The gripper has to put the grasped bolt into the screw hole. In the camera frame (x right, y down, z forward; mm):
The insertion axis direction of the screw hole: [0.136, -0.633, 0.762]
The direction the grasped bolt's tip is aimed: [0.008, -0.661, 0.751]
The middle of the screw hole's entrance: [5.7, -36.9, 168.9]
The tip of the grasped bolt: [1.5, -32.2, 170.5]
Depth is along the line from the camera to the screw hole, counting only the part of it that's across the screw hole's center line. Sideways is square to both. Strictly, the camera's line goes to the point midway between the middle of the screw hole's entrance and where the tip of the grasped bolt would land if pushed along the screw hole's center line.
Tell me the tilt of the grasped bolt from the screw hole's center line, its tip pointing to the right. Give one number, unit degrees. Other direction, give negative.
-8

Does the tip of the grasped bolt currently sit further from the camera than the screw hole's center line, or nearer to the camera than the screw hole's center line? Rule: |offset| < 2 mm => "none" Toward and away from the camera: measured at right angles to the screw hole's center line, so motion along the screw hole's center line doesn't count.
further

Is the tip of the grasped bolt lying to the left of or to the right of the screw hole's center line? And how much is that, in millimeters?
3.0 mm left
